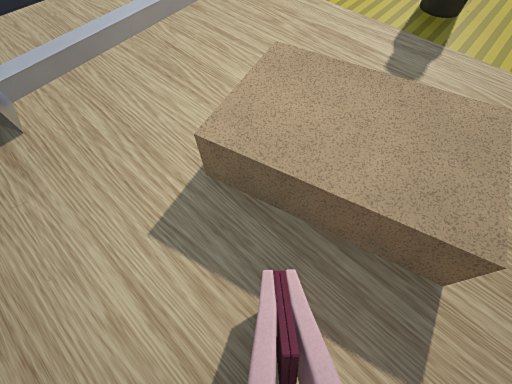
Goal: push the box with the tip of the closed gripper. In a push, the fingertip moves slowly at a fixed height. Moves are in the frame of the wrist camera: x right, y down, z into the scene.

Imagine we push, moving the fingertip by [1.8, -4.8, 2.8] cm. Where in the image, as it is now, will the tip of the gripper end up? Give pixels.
[307, 179]

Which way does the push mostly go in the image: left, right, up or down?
up

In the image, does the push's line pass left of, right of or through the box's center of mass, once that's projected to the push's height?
Left of it

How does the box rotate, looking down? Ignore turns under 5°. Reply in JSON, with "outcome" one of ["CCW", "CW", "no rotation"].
{"outcome": "CW"}

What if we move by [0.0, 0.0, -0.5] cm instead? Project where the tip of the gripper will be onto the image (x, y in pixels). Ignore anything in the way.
[279, 292]

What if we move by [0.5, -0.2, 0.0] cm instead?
[290, 283]

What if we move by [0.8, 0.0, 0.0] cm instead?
[296, 288]
